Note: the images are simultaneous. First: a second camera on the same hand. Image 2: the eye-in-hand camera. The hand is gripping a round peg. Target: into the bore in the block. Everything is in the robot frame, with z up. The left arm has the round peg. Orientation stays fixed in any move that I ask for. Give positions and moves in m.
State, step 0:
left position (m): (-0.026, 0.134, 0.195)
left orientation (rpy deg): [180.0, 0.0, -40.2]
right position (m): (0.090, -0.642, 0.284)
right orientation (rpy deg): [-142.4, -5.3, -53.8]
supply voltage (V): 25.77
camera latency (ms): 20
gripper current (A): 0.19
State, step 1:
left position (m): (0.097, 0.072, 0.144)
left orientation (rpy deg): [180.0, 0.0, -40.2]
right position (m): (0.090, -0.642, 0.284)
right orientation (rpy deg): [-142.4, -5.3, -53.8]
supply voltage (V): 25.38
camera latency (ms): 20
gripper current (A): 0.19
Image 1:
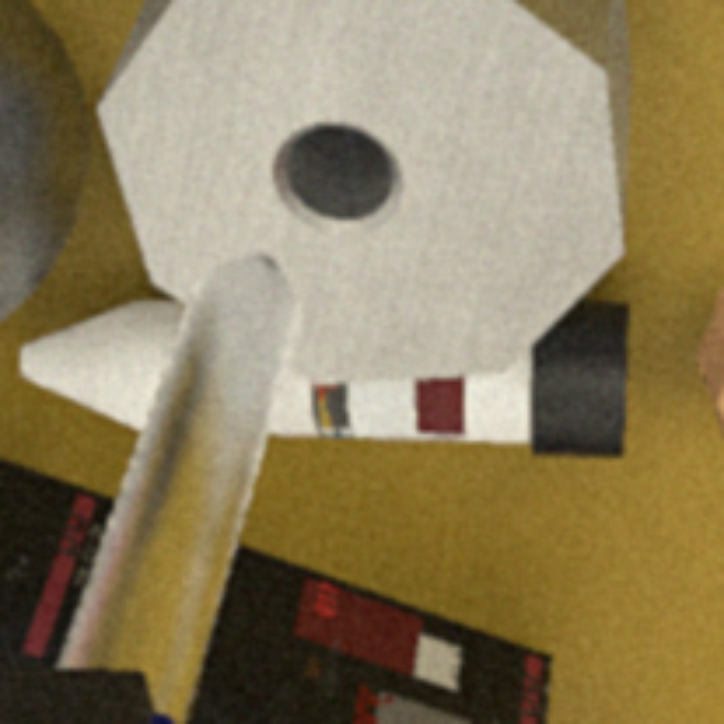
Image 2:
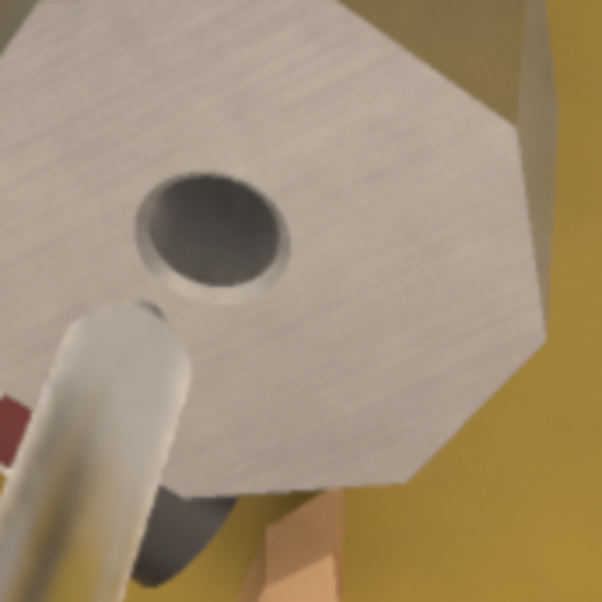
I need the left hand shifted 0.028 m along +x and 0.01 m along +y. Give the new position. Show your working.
Now at (0.097, 0.072, 0.144)
Move by (0.028, 0.010, 0.000)
x: 0.097 + 0.028 = 0.125
y: 0.072 + 0.010 = 0.082
z: 0.144 + 0.000 = 0.144
So: (0.125, 0.082, 0.144)

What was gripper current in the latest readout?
0.19 A

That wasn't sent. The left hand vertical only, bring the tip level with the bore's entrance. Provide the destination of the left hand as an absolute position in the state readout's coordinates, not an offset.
(0.097, 0.072, 0.125)
